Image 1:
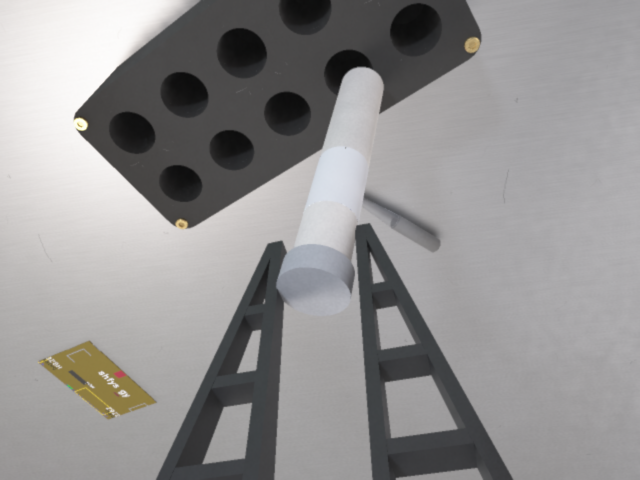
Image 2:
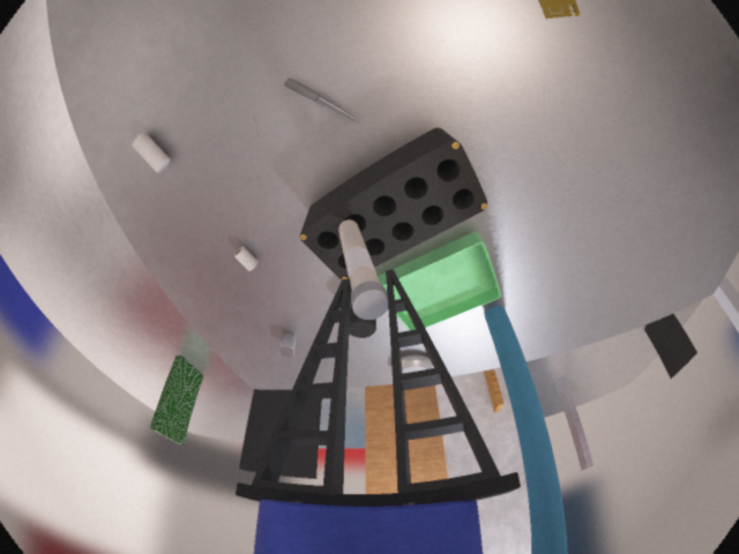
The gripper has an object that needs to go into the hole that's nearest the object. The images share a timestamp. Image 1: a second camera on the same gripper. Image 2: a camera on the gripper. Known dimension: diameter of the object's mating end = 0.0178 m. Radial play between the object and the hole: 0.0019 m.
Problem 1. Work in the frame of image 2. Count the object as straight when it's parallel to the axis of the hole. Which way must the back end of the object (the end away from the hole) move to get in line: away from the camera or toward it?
Away from the camera
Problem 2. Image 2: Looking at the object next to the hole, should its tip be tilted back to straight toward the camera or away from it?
Its tip should be tilted back toward the camera.
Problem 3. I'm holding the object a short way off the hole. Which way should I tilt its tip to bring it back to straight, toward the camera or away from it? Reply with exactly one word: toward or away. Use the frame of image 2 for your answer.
toward
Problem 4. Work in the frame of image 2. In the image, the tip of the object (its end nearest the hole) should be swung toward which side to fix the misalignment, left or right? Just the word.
right
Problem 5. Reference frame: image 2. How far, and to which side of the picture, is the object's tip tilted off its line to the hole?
9° to the left
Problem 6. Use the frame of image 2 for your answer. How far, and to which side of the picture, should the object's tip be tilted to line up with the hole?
9° to the right
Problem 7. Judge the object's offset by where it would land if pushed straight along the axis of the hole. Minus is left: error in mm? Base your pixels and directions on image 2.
-5.8 mm
